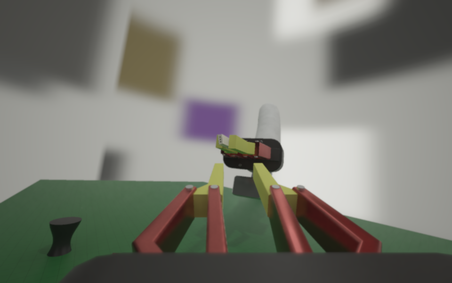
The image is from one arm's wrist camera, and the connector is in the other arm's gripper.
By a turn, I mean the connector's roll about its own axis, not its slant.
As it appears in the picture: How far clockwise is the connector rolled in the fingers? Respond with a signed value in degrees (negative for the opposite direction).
-14

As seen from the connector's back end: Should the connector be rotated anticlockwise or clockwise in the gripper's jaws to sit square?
Anticlockwise
